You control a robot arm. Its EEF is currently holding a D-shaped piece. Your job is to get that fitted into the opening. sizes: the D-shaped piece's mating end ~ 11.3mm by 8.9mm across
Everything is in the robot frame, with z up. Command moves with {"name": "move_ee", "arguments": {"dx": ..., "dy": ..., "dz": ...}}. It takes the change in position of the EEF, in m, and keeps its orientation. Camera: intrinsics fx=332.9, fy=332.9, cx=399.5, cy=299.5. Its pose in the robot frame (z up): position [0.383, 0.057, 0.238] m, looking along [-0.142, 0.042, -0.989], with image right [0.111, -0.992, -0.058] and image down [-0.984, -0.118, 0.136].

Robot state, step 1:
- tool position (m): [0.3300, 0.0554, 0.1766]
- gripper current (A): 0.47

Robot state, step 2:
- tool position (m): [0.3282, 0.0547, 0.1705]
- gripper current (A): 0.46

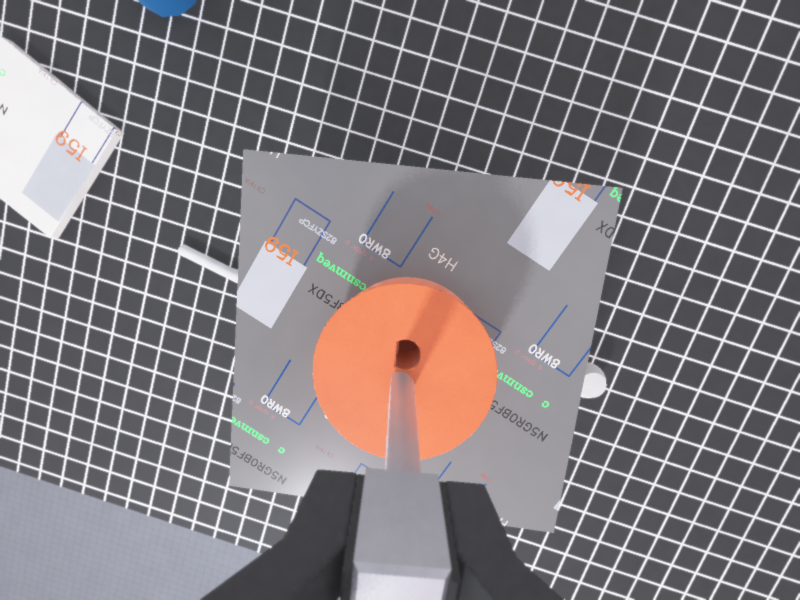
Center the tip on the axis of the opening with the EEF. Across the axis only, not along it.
{"name": "move_ee", "arguments": {"dx": 0.0112, "dy": -0.0009, "dz": 0.0000}}
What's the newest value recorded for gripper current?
0.46 A
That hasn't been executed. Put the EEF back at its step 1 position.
{"name": "move_ee", "arguments": {"dx": 0.0018, "dy": 0.0007, "dz": 0.0061}}
